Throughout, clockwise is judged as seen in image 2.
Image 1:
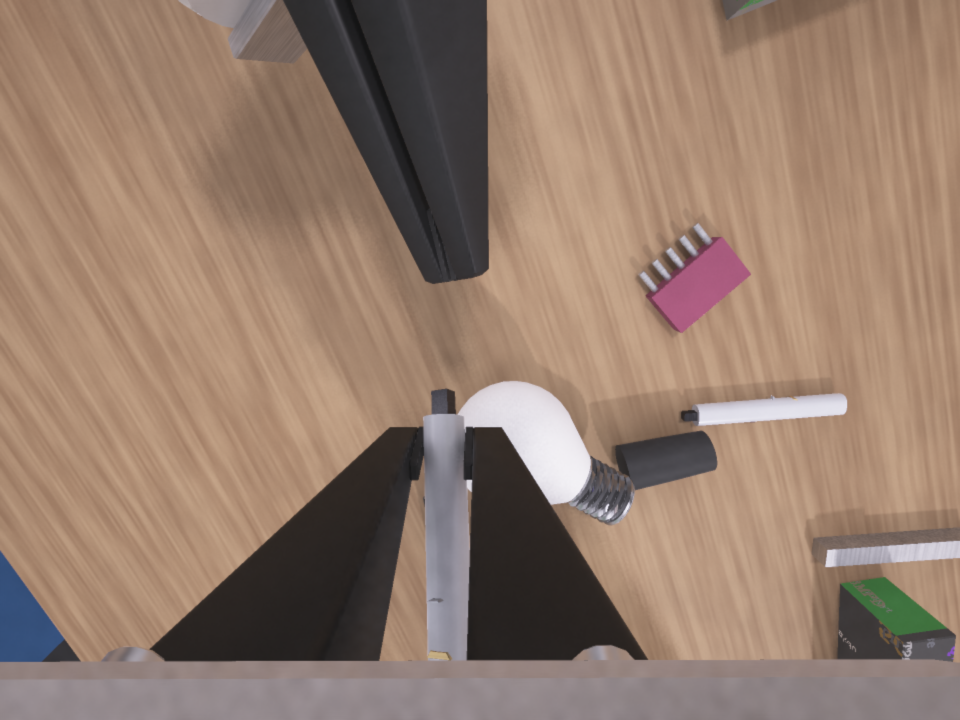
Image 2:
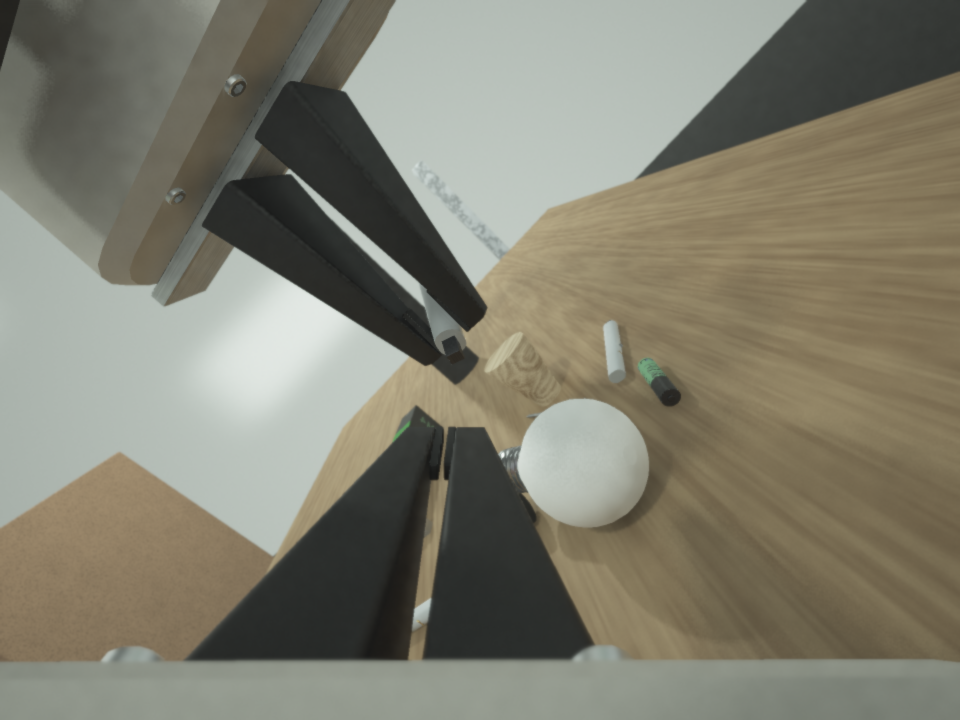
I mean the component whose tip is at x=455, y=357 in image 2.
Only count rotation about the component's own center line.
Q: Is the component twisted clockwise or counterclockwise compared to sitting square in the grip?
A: clockwise
